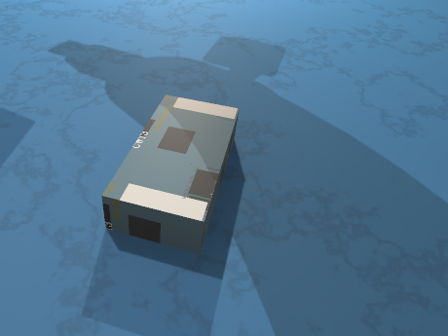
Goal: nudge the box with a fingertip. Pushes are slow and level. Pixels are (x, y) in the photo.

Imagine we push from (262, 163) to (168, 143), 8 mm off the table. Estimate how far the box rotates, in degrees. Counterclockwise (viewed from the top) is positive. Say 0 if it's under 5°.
45
